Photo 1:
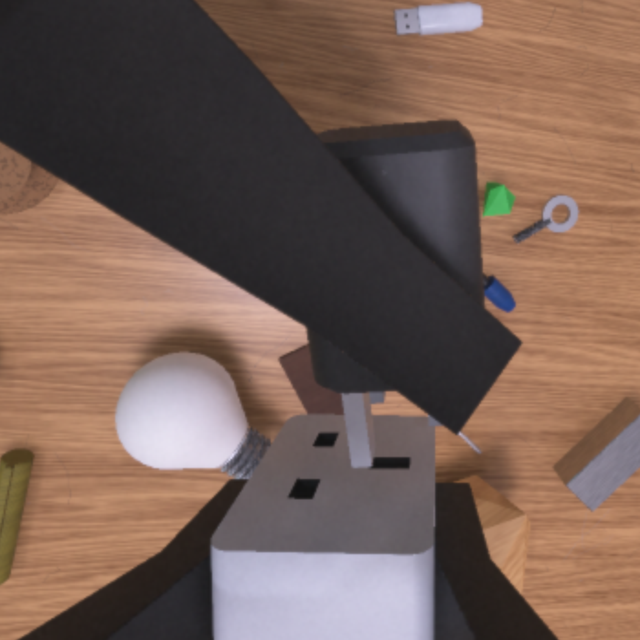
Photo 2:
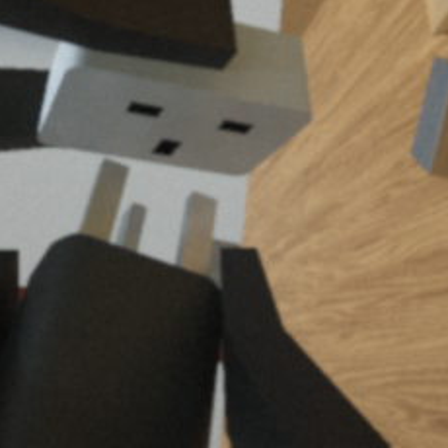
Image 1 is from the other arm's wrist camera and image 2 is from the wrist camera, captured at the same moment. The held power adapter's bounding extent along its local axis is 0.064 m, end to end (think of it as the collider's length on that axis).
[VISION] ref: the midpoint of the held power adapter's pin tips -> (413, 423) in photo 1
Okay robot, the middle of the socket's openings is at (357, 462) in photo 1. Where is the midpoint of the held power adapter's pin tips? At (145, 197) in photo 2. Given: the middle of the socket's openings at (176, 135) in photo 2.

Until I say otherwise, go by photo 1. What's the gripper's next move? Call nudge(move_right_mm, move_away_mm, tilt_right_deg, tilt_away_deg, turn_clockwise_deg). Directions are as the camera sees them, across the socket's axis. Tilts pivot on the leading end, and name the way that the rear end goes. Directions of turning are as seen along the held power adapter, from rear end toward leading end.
nudge(-12.7, 4.1, 6, 10, -1)
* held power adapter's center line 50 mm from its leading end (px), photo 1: (391, 203)
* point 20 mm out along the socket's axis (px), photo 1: (357, 377)
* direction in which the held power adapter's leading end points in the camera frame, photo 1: [0.08, 0.96, 0.26]
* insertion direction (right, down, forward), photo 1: [-0.01, 1.00, 0.08]
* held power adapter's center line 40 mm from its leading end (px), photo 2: (97, 396)
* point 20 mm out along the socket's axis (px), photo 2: (173, 223)
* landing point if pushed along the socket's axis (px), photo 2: (148, 154)
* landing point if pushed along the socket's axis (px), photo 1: (413, 470)
